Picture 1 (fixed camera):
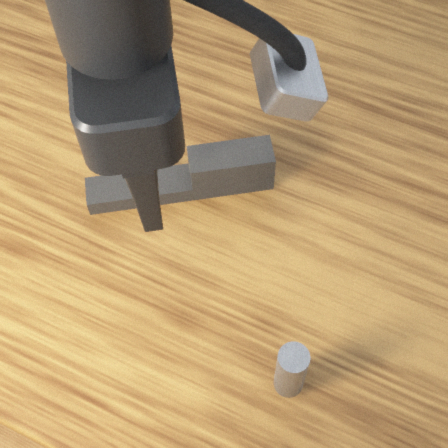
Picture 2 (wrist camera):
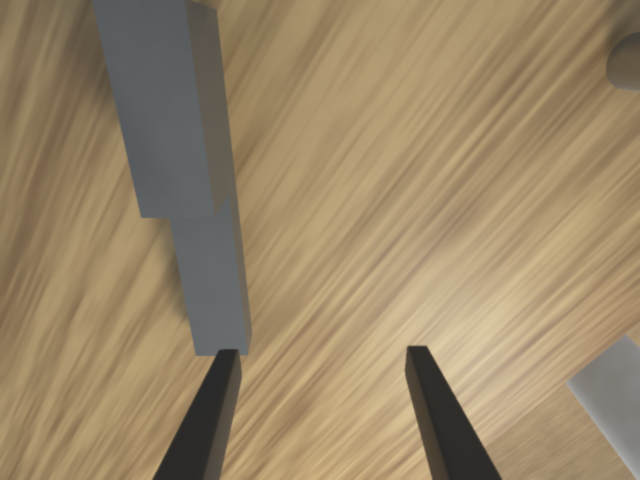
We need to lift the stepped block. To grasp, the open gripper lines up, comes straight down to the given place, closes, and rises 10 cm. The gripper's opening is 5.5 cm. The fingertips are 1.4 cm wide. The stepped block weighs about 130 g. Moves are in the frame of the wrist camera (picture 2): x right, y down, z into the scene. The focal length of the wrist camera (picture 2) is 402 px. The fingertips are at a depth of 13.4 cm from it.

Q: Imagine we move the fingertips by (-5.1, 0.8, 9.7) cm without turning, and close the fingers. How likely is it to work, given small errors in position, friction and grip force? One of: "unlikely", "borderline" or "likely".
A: likely

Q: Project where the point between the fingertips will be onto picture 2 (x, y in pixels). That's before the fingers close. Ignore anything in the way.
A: (233, 324)

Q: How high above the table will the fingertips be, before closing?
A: 0.4 cm

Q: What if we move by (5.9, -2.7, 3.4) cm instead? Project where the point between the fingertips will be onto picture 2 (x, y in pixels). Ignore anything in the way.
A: (464, 270)

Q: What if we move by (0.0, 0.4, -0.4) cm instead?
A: (323, 378)

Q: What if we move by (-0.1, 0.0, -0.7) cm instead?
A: (319, 367)

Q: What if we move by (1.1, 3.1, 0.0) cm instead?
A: (355, 453)

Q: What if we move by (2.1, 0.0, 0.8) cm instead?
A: (382, 353)

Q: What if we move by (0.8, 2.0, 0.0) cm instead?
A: (348, 421)

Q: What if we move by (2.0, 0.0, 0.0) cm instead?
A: (382, 360)
